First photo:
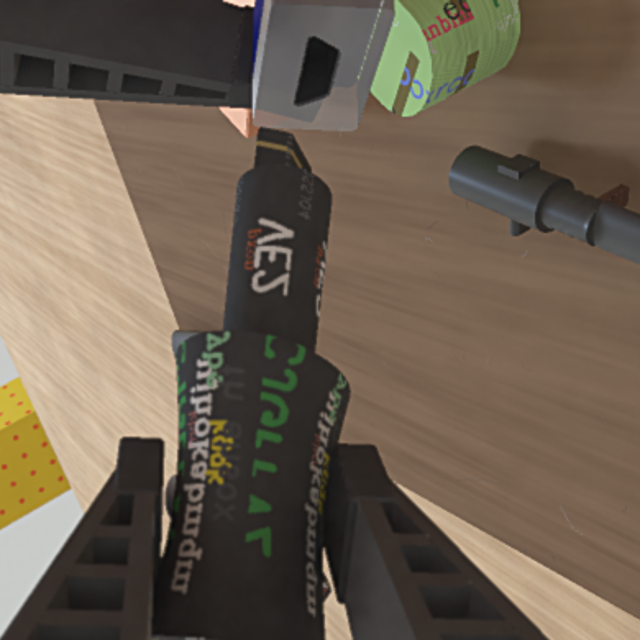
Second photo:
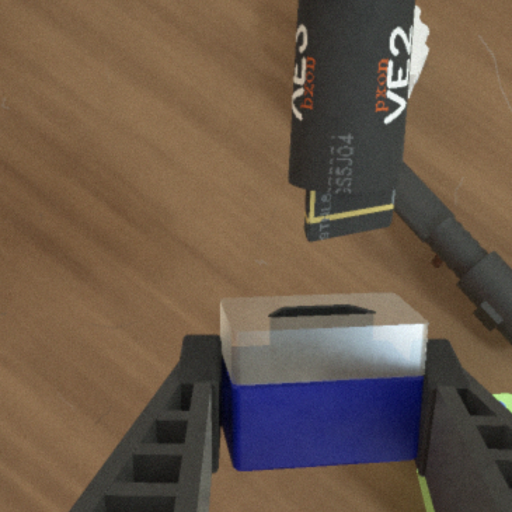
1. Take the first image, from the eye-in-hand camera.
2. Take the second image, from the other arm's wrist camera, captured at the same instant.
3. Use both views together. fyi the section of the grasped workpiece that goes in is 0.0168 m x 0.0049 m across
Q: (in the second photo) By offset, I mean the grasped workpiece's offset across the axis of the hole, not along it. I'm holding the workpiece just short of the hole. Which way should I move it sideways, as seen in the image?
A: Left.
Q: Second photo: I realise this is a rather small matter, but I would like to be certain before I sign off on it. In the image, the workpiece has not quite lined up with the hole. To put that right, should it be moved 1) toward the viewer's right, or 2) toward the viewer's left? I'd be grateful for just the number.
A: 2
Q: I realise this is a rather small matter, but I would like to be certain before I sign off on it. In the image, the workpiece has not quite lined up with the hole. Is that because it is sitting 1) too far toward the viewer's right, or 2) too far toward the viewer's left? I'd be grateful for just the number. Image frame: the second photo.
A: 1
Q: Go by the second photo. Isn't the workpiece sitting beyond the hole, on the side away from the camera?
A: No
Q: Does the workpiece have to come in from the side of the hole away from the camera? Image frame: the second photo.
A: No
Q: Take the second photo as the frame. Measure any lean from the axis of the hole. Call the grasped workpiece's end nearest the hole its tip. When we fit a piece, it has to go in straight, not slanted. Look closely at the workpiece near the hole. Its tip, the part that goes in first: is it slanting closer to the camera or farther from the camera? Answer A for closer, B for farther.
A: B
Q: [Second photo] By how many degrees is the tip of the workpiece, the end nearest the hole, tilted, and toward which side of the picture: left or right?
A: 2° to the left
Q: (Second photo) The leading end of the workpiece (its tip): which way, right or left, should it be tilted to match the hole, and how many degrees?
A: Right, 2°
